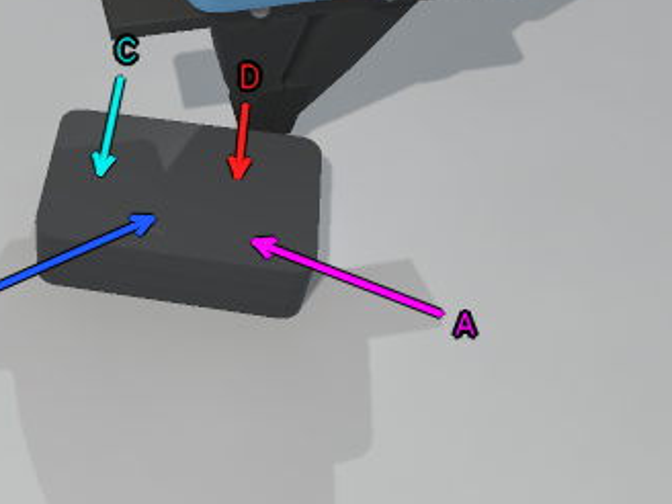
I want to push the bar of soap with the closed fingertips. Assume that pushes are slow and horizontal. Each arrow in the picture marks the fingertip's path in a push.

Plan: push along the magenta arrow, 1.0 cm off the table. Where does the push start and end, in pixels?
From (440, 313) to (255, 242)

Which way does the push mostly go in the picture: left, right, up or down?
left

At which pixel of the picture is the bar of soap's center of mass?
(178, 210)

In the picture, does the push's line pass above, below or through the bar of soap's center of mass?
Through it

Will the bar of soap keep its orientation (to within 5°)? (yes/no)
yes
